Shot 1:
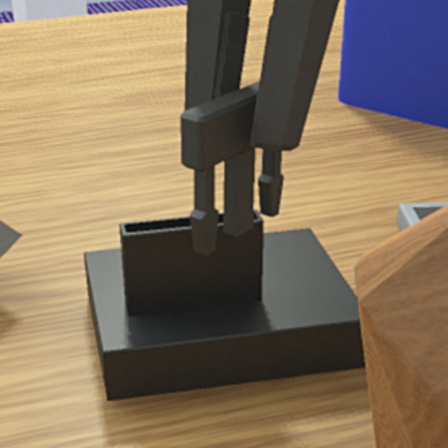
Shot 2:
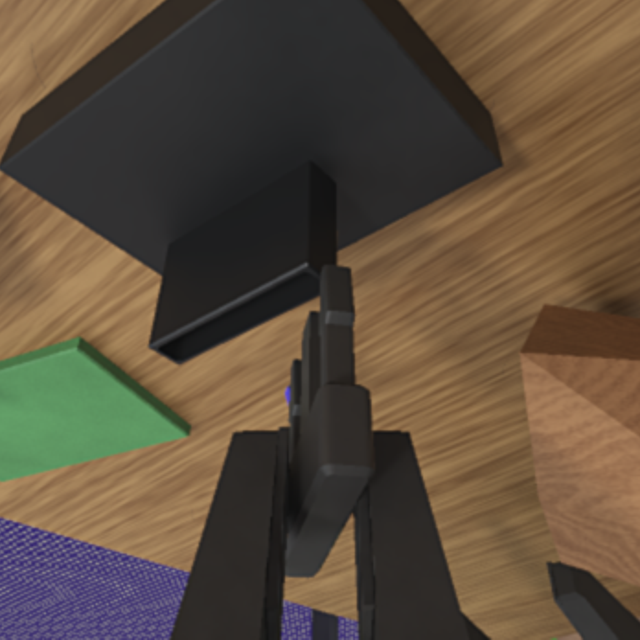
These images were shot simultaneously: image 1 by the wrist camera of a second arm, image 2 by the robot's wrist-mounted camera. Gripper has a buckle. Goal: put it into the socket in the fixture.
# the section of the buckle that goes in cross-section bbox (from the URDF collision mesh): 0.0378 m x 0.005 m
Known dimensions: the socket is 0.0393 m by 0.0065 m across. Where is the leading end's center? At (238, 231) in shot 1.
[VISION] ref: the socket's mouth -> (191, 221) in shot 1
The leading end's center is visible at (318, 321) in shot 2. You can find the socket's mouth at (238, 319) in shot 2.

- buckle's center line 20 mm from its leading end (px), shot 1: (239, 164)
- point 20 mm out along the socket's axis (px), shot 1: (189, 156)
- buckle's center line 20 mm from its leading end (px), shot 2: (318, 417)
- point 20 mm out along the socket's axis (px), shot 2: (228, 415)
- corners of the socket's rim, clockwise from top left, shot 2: (154, 348), (306, 270), (329, 287), (178, 362)
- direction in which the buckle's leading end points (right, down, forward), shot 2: [-0.03, -0.71, 0.71]
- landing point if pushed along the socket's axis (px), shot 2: (318, 320)
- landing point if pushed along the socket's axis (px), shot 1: (238, 232)
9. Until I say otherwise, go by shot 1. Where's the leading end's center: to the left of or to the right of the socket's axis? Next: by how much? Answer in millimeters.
right, 13 mm
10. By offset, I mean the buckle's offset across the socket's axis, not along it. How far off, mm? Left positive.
-13 mm
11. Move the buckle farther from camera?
Yes
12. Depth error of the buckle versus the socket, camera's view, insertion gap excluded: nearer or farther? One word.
nearer
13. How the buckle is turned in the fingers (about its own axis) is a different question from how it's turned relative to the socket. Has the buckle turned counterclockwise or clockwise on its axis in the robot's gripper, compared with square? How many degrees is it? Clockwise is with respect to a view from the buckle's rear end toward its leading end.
clockwise, 11°
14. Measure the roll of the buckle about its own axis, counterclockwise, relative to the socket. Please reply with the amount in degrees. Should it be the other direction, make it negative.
39
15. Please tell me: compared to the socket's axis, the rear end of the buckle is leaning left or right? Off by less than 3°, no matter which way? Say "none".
none
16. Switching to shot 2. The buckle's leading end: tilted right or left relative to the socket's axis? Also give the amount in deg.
left, 1°
